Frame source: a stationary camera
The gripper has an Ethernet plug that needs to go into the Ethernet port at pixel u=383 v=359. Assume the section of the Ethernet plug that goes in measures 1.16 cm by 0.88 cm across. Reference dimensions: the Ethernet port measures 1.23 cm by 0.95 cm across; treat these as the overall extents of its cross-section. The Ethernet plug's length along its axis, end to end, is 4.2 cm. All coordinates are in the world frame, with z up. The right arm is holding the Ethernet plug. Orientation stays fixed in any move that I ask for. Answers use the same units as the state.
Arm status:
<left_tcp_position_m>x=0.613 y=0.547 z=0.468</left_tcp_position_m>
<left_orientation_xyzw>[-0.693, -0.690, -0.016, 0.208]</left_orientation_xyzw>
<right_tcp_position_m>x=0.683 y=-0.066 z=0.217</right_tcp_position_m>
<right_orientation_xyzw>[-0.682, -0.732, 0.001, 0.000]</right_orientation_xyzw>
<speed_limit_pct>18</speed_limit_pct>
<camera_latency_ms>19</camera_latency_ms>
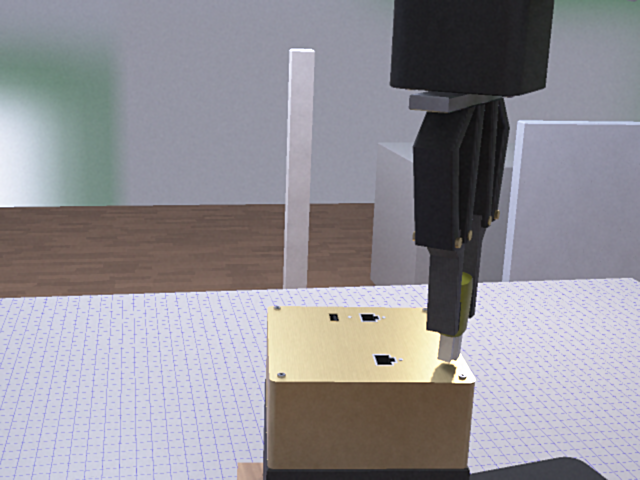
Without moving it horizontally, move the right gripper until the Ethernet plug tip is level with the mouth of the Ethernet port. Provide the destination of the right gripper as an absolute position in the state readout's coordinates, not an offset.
x=0.683 y=-0.066 z=0.214
